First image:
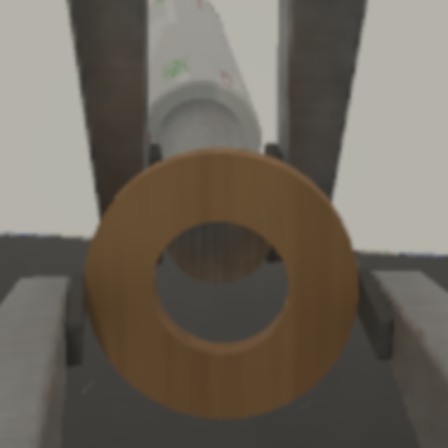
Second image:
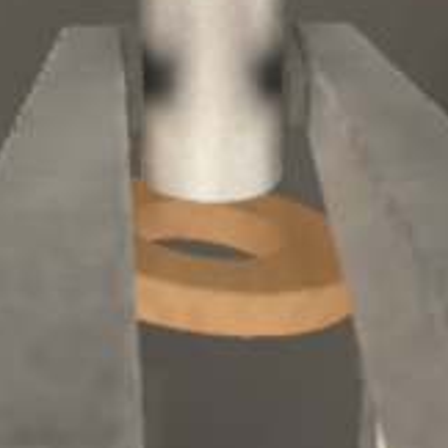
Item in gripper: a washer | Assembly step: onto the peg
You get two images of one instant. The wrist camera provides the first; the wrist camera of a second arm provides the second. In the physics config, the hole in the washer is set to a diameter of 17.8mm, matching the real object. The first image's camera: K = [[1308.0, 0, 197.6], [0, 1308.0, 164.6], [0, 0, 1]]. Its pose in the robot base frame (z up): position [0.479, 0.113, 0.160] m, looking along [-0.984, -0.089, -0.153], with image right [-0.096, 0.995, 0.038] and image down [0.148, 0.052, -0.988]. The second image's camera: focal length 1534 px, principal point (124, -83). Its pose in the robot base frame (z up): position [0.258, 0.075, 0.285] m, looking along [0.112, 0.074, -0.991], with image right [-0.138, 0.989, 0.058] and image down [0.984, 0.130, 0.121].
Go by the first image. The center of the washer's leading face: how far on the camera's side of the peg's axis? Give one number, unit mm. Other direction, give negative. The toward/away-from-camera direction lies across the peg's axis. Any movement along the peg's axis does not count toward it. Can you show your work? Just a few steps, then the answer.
The first image: leading end at (222, 278), peg at (219, 232)
The second image: leading end at (206, 229), peg at (210, 172)
Let g be the gap along the axis, d the offset away from the first image's camera, and s the offset to the right in the first image
s ≈ -0.8 mm
In the first image it looks 6.1 mm out along the axis: 0.34 g + 0.94 d + 0.01 s = 6.1
In the second image it looks 6.3 mm out along the axis: 0.91 g - 0.4 d + 0.05 s = 6.3
Solving: g = 8.5 mm, d = 3.4 mm
Answer: -3.4
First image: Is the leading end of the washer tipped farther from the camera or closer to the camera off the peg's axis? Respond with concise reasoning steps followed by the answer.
If it were straight, the washer would be seen about 22° from end-on
It's seen about 16° from end-on
Its rear end leans 22 - 16 = 6° closer to the camera, so its leading end points farther from the camera
Answer: Farther
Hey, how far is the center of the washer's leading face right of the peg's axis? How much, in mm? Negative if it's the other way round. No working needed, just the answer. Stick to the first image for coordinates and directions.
-0.8
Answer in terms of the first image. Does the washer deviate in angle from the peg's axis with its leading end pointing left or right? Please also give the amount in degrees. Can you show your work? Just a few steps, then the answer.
Leading end at (222, 278)
10 mm back along its center line: (217, 300)
If it were straight, that would be at (227, 308)
The difference has a component of 9.0 px left
At about 8.02 px/mm, that's 9.0 / 8.02 = 1.1 mm
Its rear end leans asin(1.1 / 10) = 6° that way, so its leading end points right
Answer: 6° right
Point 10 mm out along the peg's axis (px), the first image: (224, 257)
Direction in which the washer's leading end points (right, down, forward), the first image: [0.08, -0.19, 0.98]
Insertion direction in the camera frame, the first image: [-0.05, -0.28, 0.96]
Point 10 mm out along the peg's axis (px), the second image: (209, 256)
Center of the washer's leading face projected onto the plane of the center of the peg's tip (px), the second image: (207, 159)
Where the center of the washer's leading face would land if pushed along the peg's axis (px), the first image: (218, 256)
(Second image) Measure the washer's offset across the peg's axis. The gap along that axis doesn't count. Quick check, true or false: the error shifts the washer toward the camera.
False
